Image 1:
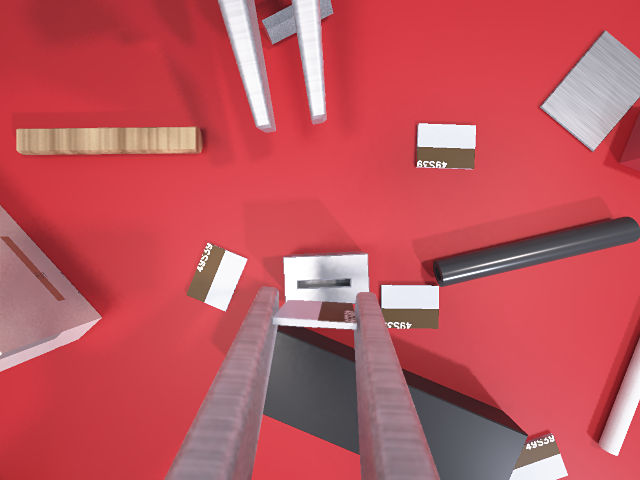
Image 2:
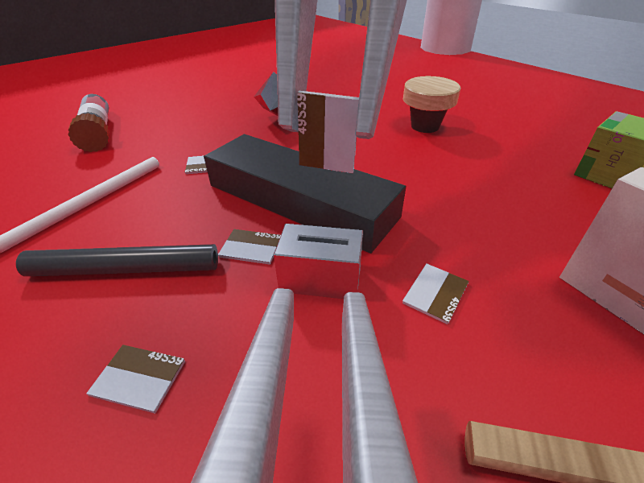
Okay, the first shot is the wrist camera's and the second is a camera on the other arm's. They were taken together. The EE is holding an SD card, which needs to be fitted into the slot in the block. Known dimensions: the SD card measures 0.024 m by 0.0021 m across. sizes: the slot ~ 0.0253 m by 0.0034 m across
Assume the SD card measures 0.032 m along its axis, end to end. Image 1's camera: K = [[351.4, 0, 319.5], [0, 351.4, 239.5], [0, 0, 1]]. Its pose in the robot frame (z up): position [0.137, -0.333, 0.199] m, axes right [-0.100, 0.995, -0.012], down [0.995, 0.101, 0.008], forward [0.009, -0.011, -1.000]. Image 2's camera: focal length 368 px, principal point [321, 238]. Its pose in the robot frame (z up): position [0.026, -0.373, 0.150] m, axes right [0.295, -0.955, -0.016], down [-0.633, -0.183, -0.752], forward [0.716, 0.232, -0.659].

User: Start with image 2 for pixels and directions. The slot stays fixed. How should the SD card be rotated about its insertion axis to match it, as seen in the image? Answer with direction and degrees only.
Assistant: counterclockwise 5 degrees

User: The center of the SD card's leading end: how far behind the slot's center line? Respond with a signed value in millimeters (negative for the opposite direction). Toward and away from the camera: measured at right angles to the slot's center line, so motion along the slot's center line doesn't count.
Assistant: +1.9

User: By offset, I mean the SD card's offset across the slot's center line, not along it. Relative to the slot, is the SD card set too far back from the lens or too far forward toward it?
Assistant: Too far back from the lens, 1.9 mm.

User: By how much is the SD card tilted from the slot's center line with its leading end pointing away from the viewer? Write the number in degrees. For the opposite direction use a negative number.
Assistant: +1

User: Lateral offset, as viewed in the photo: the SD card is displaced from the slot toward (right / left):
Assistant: Right

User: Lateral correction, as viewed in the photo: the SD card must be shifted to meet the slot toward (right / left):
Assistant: Left

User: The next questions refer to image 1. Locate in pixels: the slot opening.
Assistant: [324, 283]

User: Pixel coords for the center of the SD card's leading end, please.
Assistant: [319, 303]

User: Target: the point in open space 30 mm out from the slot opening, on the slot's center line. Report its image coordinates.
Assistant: [324, 293]

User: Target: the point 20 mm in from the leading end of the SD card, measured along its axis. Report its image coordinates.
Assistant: [316, 315]

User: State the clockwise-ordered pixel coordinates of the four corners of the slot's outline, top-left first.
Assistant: [298, 281], [350, 279], [350, 286], [298, 288]

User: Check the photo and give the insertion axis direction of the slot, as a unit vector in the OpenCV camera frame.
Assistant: [0.01, -0.01, 1.00]

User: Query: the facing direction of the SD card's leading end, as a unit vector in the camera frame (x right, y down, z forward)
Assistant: [0.05, 0.01, 1.00]

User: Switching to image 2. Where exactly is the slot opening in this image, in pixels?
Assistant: [322, 239]

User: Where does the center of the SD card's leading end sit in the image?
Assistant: [326, 168]

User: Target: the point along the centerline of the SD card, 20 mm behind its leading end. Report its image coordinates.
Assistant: [327, 124]

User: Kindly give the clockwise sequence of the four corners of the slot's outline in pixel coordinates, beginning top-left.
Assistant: [299, 235], [348, 239], [347, 244], [297, 239]

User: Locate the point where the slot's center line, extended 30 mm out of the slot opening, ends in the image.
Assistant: [322, 189]

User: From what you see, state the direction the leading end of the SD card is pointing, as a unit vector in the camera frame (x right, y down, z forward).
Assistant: [-0.02, 0.74, 0.67]

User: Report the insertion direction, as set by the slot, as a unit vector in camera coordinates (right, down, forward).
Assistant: [0.02, 0.75, 0.66]

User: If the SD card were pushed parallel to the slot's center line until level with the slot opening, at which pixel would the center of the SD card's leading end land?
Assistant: [326, 237]

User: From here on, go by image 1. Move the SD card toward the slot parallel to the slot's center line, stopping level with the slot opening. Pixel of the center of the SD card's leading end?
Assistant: [320, 288]

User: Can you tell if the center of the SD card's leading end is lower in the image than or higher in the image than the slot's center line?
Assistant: Lower

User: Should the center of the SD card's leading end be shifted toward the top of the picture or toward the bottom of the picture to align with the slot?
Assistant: Up

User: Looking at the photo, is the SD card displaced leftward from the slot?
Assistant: Yes
